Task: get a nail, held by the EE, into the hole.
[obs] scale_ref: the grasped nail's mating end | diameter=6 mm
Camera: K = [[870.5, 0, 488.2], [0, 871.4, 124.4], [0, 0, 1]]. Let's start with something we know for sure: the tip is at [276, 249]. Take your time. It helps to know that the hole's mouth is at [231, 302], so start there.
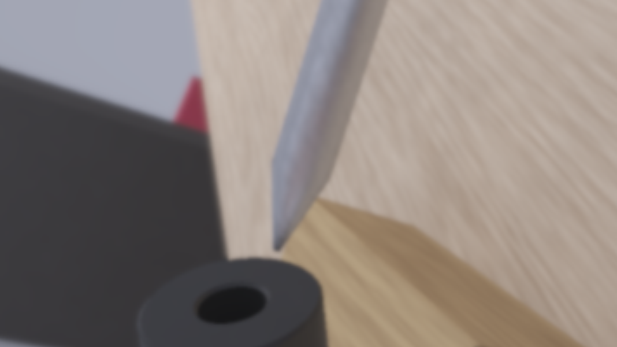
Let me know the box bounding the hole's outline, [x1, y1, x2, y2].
[196, 283, 266, 322]
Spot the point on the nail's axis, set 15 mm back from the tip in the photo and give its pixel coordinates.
[319, 112]
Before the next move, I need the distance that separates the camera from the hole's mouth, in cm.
9.3 cm
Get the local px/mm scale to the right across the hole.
10.4
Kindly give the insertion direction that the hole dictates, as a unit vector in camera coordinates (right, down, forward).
[0.01, 0.92, 0.38]
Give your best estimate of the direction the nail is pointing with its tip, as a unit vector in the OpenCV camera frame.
[-0.33, 0.91, 0.23]
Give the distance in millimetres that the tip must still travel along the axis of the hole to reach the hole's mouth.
5.1 mm
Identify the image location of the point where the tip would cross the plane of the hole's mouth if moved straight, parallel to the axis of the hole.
[281, 293]
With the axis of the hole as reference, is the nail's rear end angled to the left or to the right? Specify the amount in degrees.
Right, 22 degrees
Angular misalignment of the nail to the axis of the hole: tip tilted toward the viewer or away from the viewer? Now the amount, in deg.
Toward, 2 degrees
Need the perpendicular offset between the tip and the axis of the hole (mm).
4.9 mm
